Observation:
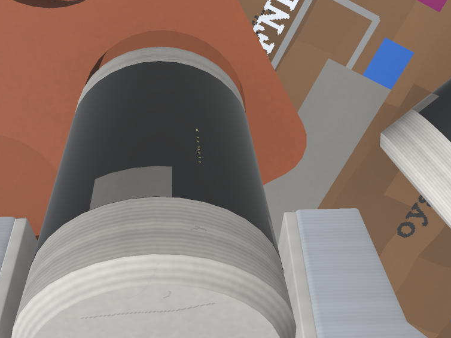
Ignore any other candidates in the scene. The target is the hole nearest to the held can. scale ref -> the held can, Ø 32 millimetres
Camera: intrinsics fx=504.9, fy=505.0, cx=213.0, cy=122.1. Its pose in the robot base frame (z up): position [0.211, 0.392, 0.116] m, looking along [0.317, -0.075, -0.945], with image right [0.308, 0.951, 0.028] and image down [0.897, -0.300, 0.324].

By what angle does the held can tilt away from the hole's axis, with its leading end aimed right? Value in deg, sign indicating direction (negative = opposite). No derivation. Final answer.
-6

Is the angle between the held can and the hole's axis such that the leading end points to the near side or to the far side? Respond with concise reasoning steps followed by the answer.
If it were straight, the held can would be seen about 19° from end-on
It's seen about 33° from end-on
Its back end leans 33 - 19 = 14° to the far side, so its leading end points to the near side
Answer: Near side

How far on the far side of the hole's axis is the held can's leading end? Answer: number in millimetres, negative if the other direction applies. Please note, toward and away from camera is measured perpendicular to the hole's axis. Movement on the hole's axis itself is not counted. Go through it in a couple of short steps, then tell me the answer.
Leading end at [162, 117], hole at [164, 112]
Gap along the axis ≈ 5.2 mm
Pushed straight in, it lands at [163, 109]
Its miss has a component of 2.5 px to the near side
Scale that way ≈ 4.64 px/mm
Offset = 2.5 / 4.64 = 0.5 mm
Answer: -0.5

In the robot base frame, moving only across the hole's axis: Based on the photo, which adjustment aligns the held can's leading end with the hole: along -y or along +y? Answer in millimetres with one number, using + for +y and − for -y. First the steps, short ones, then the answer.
Move right ≈ 0.2 mm, along [0.52, 0.86, 0.00]
Move to the far side ≈ 0.5 mm, along [0.86, -0.52, 0.00]
y: 0.2 × 0.86 + 0.5 × -0.52 = -0.1 mm
Answer: -0.1

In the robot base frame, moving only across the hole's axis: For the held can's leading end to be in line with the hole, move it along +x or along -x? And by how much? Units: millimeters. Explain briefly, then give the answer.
Move right ≈ 0.2 mm, along [0.52, 0.86, 0.00]
Move to the far side ≈ 0.5 mm, along [0.86, -0.52, 0.00]
x: 0.2 × 0.52 + 0.5 × 0.86 = 0.5 mm
Answer: +x, 0.5 mm

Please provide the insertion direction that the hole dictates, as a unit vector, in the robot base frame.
[0.00, 0.00, -1.00]

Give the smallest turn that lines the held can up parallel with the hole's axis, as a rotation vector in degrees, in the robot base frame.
[-2, -15, 0]
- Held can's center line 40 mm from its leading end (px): [159, 285]
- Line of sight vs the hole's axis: 18°
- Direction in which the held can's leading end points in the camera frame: [-0.07, -0.55, 0.83]
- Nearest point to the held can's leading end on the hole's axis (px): [162, 120]
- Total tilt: 15°
